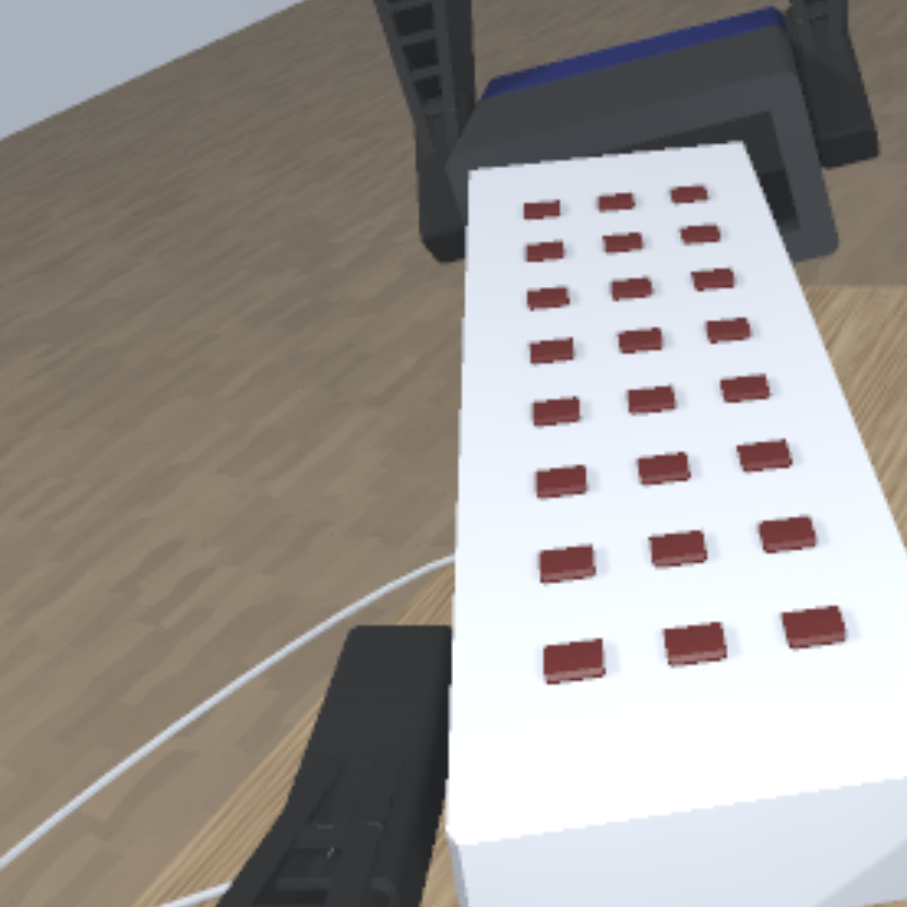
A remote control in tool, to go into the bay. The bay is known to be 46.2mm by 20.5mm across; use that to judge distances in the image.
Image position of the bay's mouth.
(644, 205)

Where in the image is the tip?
(610, 198)

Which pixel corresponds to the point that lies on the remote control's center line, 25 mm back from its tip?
(624, 280)

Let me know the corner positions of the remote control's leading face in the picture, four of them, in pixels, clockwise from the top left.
(475, 172), (736, 145), (740, 224), (486, 252)

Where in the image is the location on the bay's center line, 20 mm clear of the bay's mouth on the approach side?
(639, 254)

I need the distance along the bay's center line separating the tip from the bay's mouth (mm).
8.6

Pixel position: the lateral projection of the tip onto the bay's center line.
(642, 225)

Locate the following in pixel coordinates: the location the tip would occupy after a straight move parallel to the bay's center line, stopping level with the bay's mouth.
(614, 179)

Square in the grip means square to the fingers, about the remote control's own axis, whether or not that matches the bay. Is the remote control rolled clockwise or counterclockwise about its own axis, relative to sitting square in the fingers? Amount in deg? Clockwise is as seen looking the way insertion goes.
3° counterclockwise

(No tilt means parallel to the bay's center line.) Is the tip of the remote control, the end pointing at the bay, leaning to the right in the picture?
No

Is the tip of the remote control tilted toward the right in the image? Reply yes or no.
no

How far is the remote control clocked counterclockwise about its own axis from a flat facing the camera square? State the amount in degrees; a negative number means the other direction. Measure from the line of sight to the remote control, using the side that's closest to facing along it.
-4

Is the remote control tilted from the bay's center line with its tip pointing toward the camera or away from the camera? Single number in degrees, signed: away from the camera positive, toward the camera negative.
-4

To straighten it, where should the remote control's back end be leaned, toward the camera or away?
It should be leaned toward the camera.

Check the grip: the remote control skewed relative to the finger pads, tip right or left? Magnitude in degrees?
8° left

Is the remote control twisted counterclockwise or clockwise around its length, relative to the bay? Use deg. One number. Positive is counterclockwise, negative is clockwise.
-11

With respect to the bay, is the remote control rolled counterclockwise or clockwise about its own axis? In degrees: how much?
11° clockwise

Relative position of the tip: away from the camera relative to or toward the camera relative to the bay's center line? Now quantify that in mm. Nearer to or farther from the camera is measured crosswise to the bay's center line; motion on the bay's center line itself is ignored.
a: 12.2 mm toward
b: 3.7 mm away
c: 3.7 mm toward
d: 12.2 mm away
c
